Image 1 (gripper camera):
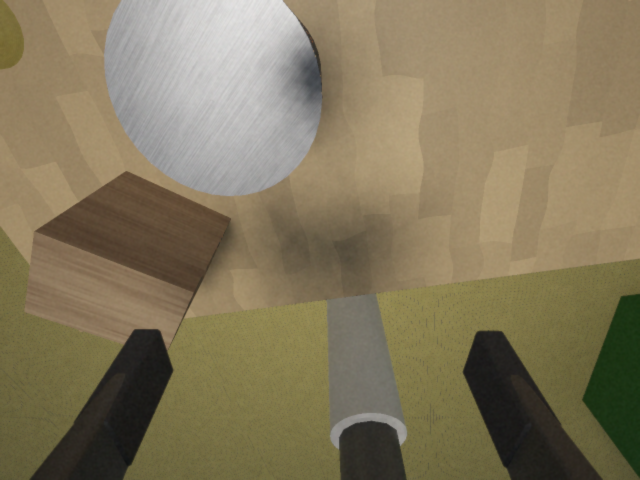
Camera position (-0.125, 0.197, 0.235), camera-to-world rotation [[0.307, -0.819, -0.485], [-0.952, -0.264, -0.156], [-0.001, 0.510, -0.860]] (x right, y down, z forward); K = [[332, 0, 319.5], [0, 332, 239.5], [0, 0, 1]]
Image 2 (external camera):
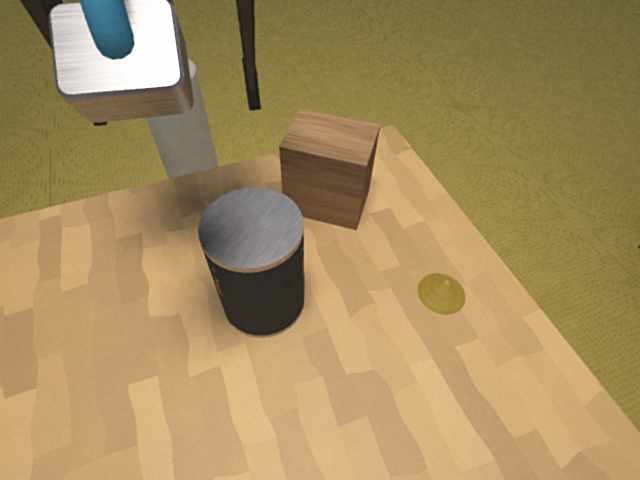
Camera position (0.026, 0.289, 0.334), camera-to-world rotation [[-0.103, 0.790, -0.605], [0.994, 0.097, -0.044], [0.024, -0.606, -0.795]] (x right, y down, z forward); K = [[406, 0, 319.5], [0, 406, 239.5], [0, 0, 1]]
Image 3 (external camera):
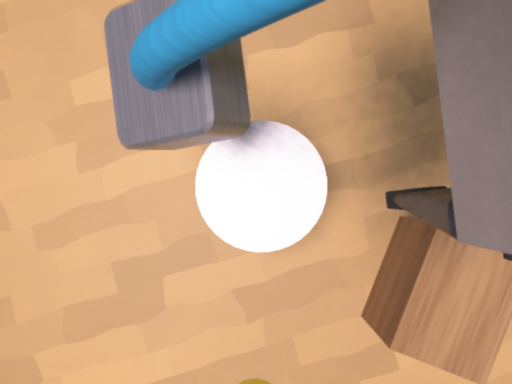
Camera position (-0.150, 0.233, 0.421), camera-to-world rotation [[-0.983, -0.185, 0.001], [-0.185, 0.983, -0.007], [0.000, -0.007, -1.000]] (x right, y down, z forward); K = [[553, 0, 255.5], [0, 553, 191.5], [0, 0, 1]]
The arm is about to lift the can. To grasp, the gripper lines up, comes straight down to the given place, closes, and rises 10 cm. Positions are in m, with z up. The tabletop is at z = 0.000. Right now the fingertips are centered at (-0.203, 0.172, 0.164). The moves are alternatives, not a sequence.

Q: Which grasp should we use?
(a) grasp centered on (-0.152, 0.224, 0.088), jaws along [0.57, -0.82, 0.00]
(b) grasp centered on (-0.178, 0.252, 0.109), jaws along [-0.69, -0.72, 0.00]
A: (a)

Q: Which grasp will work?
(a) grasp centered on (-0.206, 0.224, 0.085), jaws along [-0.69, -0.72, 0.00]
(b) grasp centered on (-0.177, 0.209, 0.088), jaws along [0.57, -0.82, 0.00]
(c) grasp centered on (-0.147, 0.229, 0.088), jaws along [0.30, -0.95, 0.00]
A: (c)

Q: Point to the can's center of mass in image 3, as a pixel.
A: (260, 187)
